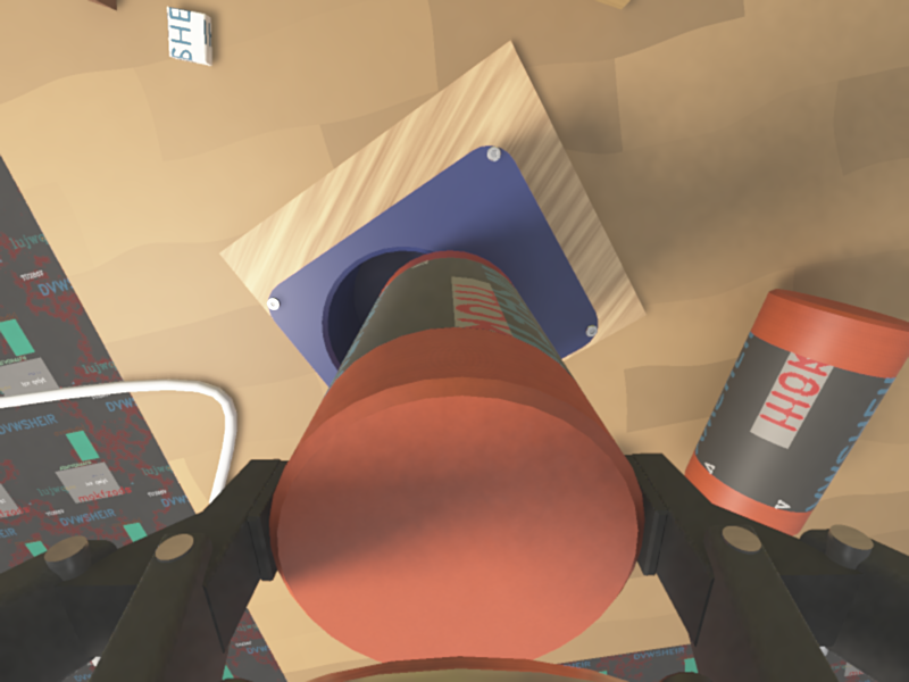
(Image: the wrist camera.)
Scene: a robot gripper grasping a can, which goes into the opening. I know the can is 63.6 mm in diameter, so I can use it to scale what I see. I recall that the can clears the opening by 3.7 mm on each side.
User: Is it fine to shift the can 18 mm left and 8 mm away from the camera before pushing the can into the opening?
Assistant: Yes. It's already straight, so go ahead.
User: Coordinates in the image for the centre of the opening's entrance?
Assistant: (407, 332)
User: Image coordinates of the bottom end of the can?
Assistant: (449, 324)
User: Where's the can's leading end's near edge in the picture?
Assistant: (461, 256)
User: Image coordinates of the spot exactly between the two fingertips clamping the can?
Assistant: (456, 485)
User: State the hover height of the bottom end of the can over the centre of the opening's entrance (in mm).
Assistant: 3
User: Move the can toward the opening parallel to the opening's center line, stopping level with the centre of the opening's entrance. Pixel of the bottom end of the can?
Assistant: (449, 322)
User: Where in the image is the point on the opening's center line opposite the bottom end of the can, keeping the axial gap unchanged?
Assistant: (406, 334)
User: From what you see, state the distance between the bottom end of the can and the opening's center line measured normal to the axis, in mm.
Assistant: 19
